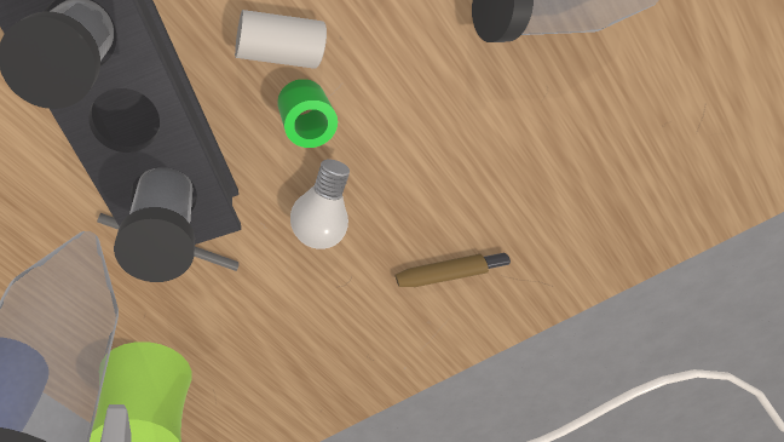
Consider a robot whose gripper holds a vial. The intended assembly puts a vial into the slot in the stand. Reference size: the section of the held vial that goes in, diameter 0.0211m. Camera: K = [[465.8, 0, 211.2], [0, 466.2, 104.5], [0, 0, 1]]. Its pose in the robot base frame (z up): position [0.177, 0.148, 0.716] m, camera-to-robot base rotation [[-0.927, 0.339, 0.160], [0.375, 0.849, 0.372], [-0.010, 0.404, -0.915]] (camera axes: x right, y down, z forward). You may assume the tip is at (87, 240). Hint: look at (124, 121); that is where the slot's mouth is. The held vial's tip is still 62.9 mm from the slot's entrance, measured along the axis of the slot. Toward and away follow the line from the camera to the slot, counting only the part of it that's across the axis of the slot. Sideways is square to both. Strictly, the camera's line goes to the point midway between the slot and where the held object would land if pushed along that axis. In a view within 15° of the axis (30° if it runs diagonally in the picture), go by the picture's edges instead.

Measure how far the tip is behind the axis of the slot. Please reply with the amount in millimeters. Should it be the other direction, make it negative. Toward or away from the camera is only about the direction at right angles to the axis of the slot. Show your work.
Tip at (87, 240), slot at (124, 121)
Gap along the axis ≈ 62.9 mm
Pushed straight in, it lands at (133, 118)
Its miss has a component of 5.9 px toward the viewer
Scale that way ≈ 2.57 px/mm
Offset = 5.9 / 2.57 = 2.3 mm
Final answer: -2.3

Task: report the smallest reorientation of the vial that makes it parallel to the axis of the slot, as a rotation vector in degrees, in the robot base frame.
[0, 0, 0]

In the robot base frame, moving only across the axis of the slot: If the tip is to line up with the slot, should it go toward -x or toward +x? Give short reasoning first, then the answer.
Move to the right ≈ -2.6 mm, along [-0.70, 0.71, 0.00]
Move away from the viewer ≈ 2.3 mm, along [0.71, 0.70, 0.00]
x: -2.6 × -0.7 + 2.3 × 0.71 = 3.5 mm
Final answer: +x

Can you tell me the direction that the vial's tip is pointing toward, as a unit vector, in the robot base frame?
[0.00, 0.00, -1.00]

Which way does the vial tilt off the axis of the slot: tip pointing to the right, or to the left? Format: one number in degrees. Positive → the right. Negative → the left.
0

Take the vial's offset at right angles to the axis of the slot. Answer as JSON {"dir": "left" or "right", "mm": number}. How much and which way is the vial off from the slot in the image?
{"dir": "right", "mm": 2.6}

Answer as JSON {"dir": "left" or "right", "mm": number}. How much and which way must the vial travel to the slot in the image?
{"dir": "left", "mm": 2.6}
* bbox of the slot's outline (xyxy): [88, 88, 159, 152]
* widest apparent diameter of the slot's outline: 72 px
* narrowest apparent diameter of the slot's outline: 63 px
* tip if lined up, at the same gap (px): (73, 244)
